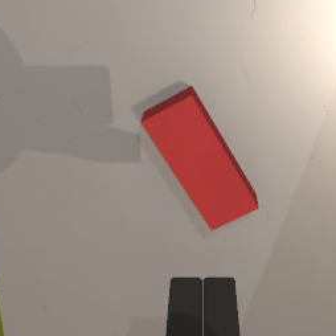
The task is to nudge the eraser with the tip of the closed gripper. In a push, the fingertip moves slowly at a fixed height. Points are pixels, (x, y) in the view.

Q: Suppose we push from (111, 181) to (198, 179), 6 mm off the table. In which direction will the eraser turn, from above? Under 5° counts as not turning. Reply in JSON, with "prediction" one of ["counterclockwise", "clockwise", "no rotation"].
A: {"prediction": "counterclockwise"}
